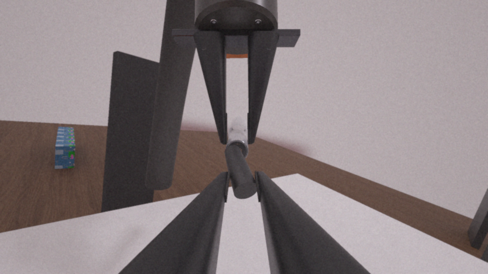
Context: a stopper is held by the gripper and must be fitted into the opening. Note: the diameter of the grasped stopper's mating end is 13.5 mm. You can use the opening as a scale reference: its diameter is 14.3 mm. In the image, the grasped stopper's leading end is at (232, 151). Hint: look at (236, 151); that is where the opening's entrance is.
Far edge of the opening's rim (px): (235, 160)
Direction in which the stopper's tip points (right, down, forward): [-0.27, -0.56, 0.78]
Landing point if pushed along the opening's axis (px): (232, 150)
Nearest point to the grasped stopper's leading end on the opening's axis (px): (236, 152)

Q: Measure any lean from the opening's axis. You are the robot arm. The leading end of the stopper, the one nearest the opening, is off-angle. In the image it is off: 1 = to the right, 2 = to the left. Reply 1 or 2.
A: 2

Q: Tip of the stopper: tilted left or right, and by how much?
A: Left by 18°

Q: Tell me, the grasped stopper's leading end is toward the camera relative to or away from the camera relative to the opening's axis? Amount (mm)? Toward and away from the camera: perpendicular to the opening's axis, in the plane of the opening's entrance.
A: Toward, 0.2 mm

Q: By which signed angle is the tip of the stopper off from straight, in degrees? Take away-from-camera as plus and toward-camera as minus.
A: -21°

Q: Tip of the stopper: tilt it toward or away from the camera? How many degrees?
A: Away, 21°

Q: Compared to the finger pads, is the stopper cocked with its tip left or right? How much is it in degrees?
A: Left, 15 deg
